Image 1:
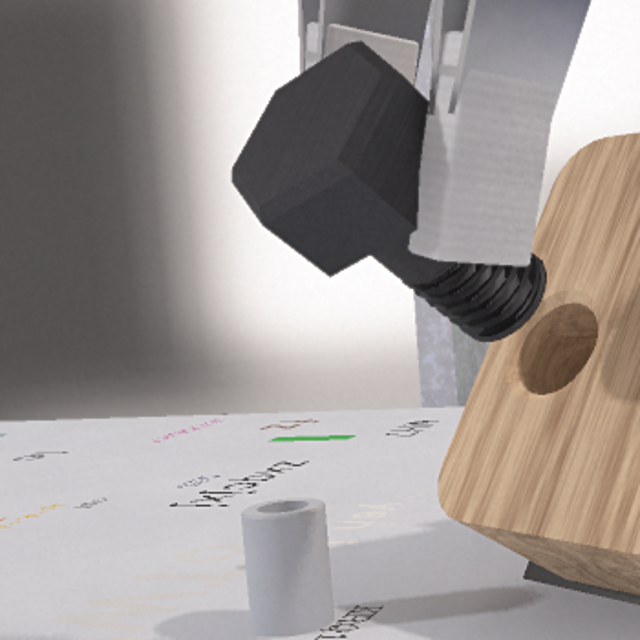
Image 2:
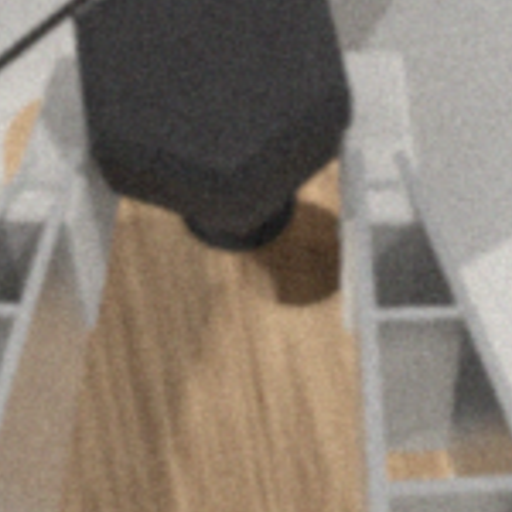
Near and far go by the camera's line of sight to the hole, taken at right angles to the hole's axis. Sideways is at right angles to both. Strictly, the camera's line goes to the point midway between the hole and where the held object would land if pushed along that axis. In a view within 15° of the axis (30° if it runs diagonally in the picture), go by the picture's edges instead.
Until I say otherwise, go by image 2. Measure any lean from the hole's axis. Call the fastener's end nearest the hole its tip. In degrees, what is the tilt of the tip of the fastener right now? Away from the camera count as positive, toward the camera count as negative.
+3.2°
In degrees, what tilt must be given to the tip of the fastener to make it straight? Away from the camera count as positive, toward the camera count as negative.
-3.2°
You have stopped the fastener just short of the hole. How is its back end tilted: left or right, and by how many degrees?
Left, 3.3°
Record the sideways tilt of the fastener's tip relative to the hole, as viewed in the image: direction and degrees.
Right, 3.3°
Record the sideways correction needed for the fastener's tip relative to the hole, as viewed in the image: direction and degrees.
Left, 3.3°
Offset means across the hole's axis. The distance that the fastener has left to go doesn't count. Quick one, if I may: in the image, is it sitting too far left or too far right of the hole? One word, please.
left
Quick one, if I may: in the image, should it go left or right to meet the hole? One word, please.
right
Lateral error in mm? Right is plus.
-10.3 mm
